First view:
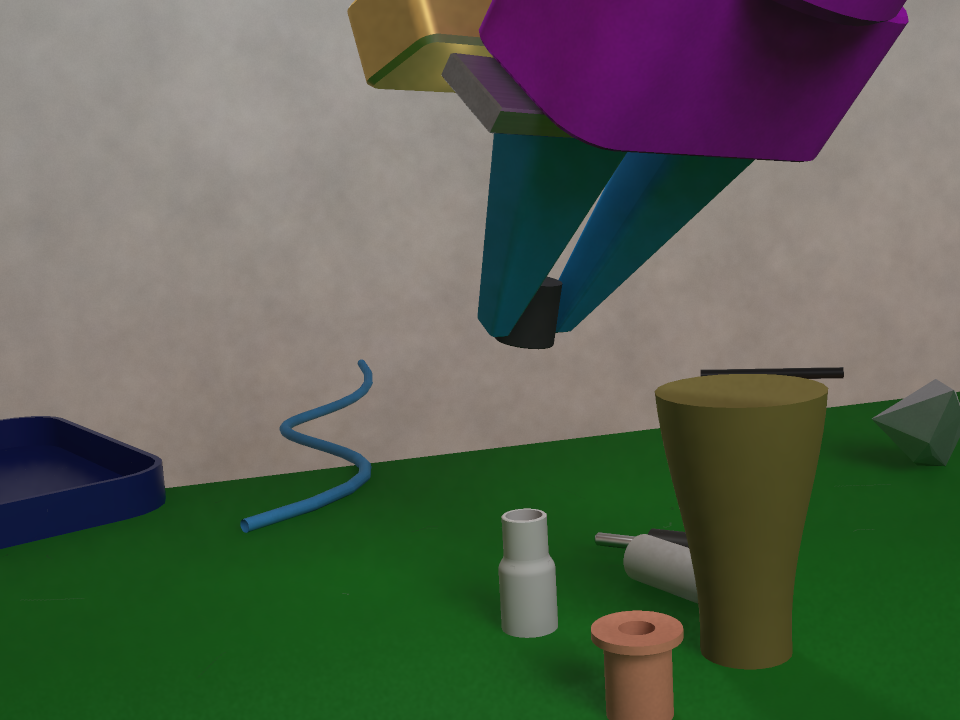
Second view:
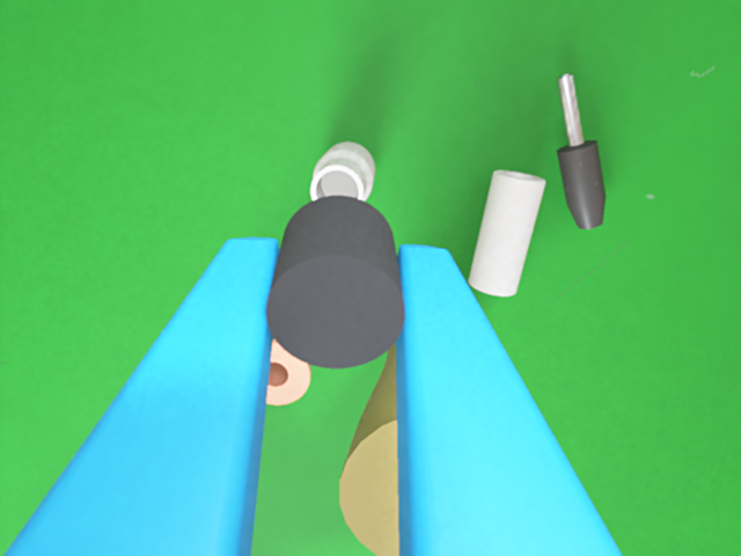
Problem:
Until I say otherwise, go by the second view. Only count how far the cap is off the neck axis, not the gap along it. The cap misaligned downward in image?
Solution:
No
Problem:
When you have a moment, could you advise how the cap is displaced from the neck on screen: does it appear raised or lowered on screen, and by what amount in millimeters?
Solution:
Raised, 2 mm
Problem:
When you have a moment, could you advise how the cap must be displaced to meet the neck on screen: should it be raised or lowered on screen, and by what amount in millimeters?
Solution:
Lowered, 2 mm
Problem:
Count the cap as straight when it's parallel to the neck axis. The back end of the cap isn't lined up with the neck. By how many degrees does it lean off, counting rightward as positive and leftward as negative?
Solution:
+4°
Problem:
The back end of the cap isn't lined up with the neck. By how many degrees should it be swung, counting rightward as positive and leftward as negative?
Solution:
-4°
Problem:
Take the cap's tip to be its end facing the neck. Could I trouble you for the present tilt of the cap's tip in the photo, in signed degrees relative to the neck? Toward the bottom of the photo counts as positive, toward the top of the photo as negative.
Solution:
-11°
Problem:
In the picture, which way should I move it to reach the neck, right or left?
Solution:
left
